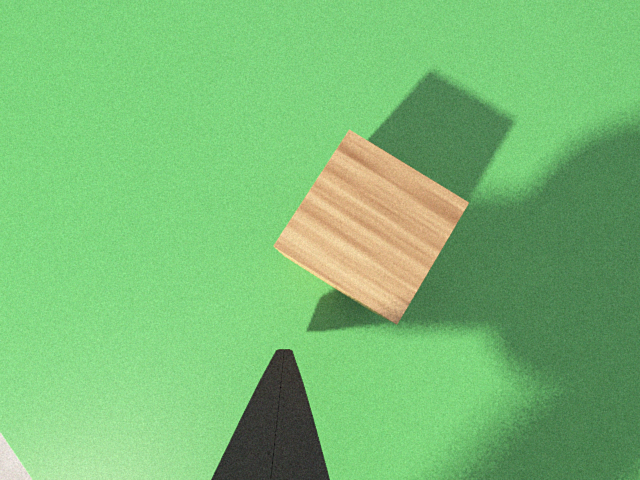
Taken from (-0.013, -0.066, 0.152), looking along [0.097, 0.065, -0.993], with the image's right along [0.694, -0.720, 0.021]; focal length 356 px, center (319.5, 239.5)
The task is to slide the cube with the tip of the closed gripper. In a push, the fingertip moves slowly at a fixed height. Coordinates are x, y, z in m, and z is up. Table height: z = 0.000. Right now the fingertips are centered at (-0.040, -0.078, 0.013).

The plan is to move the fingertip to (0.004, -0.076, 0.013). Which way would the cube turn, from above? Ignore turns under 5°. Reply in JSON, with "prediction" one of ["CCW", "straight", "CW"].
{"prediction": "CCW"}

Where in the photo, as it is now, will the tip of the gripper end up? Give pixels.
(360, 268)
